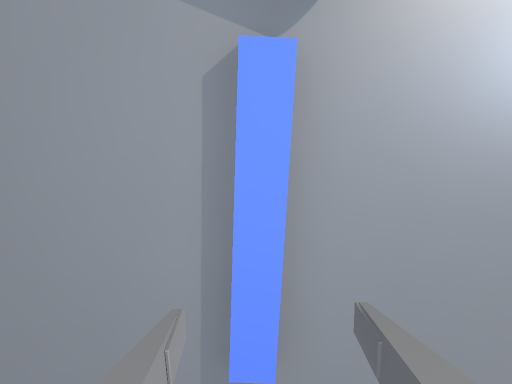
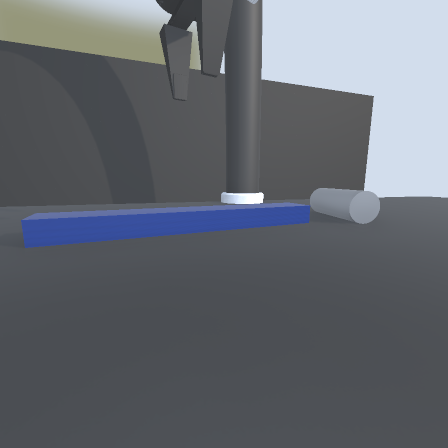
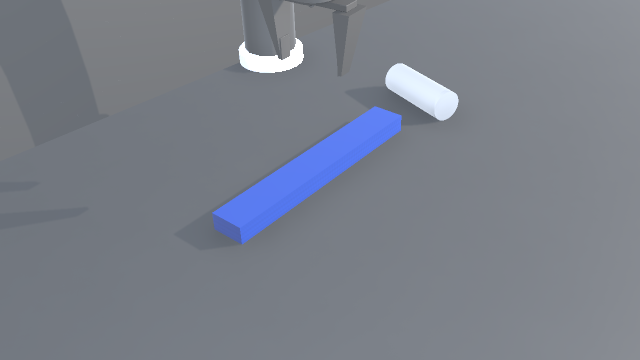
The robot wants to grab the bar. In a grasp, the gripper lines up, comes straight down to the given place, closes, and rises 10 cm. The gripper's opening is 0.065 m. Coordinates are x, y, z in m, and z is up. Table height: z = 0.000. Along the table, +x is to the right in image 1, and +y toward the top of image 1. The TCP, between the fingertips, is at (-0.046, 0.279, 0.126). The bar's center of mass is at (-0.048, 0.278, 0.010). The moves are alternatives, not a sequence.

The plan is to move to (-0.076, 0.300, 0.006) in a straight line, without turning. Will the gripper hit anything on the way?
Yes

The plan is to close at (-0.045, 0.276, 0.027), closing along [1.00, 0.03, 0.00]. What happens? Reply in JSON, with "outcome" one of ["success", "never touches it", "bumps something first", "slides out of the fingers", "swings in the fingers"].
{"outcome": "never touches it"}

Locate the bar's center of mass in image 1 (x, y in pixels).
(258, 226)

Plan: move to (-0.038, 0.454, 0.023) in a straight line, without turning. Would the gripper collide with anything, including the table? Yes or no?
Yes

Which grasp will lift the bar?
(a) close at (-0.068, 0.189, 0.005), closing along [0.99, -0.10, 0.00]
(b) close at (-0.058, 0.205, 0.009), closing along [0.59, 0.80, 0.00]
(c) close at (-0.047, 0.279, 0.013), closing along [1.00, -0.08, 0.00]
(c)

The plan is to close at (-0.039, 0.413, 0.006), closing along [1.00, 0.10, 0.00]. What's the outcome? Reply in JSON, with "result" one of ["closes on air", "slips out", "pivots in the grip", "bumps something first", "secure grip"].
{"result": "slips out"}

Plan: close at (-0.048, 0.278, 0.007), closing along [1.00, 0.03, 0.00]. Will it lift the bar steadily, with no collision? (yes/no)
yes

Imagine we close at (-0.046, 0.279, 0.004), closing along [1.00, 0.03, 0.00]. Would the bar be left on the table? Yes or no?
No

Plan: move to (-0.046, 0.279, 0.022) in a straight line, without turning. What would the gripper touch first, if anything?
Nothing

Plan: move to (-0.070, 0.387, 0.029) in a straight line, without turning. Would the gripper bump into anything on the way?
No.

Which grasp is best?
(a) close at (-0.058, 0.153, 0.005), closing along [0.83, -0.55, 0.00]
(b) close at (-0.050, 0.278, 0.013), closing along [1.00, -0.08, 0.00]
(b)

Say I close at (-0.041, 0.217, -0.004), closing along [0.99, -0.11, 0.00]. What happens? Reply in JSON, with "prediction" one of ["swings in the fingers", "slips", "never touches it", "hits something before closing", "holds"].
{"prediction": "hits something before closing"}
